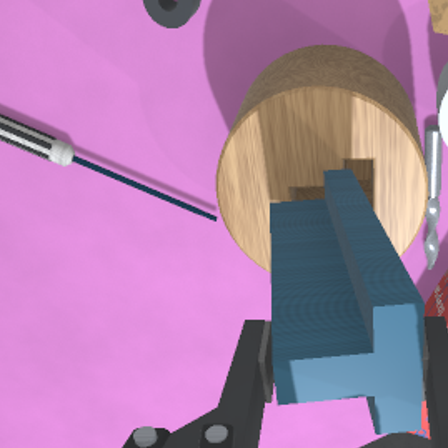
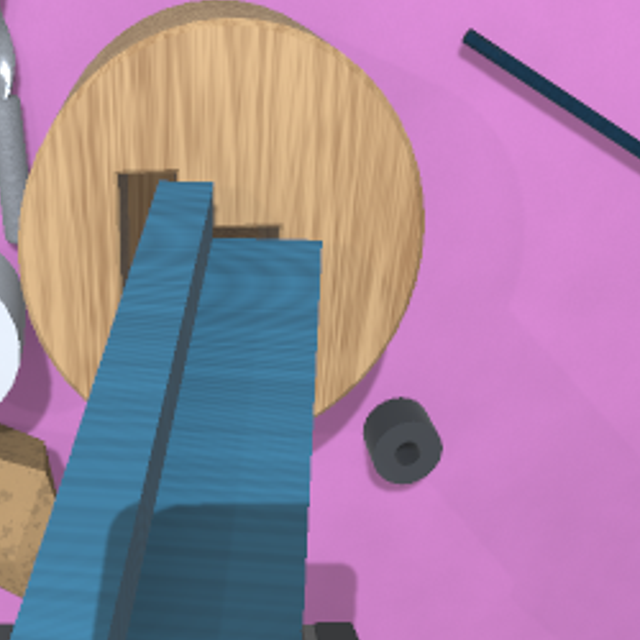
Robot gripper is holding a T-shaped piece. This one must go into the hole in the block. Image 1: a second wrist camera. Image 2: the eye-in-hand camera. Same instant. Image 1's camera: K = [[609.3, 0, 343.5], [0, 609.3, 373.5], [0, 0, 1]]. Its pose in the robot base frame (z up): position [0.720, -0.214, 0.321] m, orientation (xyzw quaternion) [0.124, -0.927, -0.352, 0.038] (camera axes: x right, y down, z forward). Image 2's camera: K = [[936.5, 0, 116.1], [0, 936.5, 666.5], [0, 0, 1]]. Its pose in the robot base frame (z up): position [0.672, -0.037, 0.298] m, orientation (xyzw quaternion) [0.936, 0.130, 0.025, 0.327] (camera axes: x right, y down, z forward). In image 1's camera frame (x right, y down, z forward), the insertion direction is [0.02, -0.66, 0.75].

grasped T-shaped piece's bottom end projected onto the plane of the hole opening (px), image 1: (313, 204)
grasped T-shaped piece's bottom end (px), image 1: (312, 213)
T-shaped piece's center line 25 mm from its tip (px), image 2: (229, 321)
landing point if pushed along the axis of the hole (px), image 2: (236, 254)
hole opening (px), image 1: (332, 201)

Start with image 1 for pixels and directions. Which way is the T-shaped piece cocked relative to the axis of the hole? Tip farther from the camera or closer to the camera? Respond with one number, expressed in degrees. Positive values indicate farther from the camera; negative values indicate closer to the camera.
12
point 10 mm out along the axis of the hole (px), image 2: (200, 272)

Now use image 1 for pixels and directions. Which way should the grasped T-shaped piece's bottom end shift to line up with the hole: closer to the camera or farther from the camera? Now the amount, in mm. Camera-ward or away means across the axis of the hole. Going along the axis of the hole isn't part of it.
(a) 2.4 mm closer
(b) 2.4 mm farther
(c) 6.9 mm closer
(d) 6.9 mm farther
a
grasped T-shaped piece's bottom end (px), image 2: (238, 265)
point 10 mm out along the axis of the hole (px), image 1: (331, 211)
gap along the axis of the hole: 9.2 mm
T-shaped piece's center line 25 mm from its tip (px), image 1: (316, 230)
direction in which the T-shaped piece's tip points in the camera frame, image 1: [-0.11, -0.50, 0.86]

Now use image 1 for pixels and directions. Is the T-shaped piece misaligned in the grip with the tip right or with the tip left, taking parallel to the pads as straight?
left
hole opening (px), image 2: (198, 259)
